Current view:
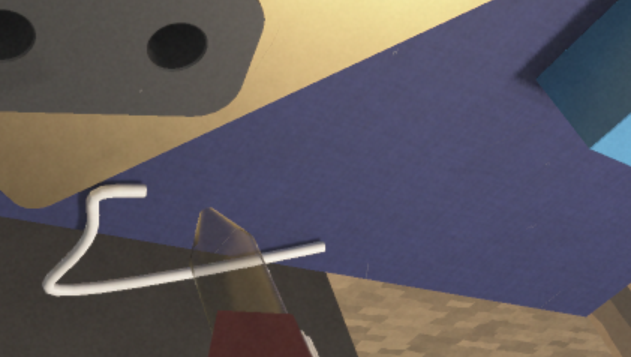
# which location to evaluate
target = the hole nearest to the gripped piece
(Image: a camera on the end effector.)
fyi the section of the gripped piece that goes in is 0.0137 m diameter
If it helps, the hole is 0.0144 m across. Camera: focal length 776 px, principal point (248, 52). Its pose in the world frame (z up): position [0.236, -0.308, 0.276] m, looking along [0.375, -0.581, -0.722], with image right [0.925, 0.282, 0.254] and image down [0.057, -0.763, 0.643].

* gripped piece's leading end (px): (207, 214)
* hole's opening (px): (176, 47)
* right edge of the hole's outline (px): (205, 39)
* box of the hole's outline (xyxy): [147, 24, 205, 70]
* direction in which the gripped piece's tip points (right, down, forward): [-0.30, -0.48, 0.82]
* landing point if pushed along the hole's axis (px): (170, 77)
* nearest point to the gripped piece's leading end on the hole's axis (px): (216, 183)
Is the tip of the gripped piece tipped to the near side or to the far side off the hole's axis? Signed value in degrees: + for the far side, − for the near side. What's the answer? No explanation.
10.4
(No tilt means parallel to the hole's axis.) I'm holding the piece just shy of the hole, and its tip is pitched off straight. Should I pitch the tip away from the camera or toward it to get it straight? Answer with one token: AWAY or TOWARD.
TOWARD
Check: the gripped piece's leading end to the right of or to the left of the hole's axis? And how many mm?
3.4 mm left
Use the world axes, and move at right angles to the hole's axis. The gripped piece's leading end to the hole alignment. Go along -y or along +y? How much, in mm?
9.4 mm +y
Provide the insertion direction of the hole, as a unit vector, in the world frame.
[0.00, 0.00, -1.00]
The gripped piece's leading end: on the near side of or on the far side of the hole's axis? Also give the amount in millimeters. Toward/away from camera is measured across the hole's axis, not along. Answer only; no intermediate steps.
8.8 mm to the far side
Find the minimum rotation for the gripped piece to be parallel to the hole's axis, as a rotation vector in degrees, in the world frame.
[11, 0, 0]
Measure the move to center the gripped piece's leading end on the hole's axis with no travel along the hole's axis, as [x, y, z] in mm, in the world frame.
[-0.6, 9.4, 0.0]
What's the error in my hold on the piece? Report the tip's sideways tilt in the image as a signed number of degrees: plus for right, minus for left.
-4.4°
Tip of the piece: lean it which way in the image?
Right
